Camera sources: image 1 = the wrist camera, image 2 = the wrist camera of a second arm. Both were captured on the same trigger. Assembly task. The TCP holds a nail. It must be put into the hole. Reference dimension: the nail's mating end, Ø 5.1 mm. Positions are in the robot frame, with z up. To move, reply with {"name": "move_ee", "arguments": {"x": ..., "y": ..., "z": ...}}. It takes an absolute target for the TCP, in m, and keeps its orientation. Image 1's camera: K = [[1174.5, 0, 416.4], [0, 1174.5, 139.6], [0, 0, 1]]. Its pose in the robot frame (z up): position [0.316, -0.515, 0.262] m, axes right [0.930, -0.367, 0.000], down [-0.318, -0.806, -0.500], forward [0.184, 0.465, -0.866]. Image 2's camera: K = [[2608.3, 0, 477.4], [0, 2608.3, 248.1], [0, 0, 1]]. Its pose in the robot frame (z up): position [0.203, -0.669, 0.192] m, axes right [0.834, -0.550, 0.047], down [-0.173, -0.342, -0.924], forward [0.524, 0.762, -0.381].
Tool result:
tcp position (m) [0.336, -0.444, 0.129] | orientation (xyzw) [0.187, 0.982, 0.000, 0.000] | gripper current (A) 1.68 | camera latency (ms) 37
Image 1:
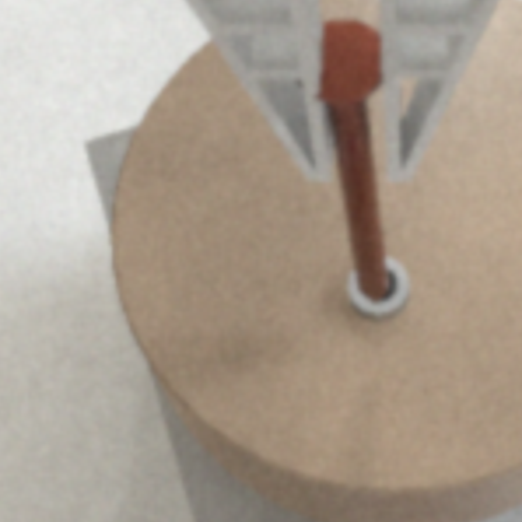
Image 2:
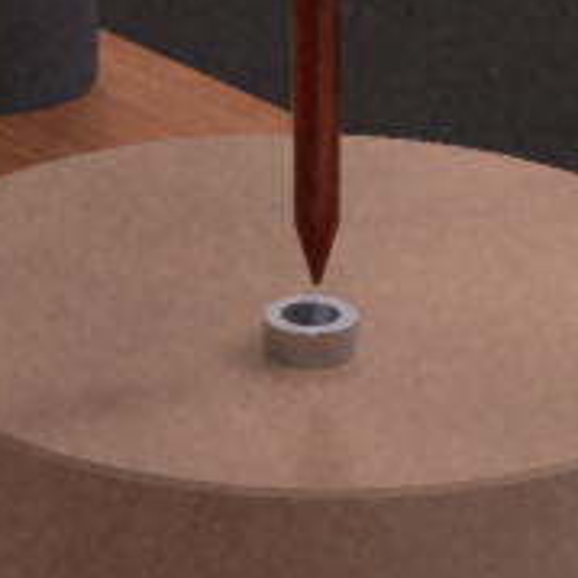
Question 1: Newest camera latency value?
37 ms

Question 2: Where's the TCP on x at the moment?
0.336 m

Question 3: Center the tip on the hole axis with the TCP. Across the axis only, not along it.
{"name": "move_ee", "arguments": {"x": 0.338, "y": -0.439, "z": 0.129}}
